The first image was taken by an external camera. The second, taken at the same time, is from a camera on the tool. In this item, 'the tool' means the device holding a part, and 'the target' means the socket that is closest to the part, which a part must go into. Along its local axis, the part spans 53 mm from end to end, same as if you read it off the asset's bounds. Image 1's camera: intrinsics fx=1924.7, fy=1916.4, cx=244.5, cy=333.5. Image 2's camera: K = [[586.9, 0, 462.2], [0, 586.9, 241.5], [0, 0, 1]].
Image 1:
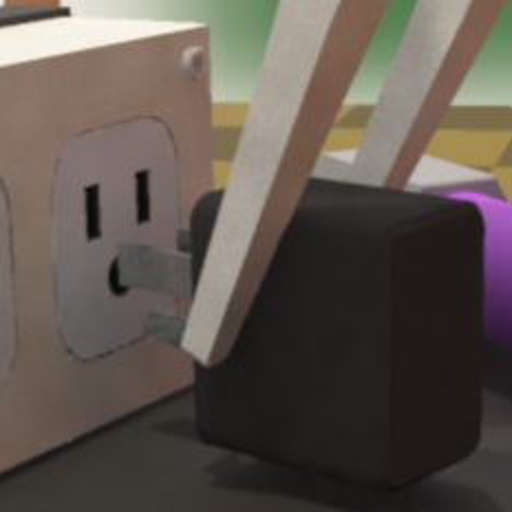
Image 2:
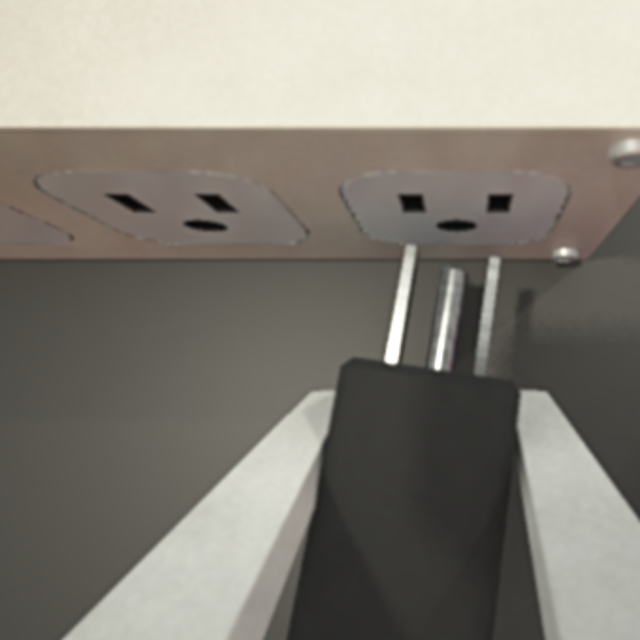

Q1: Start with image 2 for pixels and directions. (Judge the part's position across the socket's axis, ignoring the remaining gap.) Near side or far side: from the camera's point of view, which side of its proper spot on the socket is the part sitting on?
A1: Far side

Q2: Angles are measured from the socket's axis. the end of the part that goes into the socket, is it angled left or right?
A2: right

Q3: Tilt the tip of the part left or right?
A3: Left
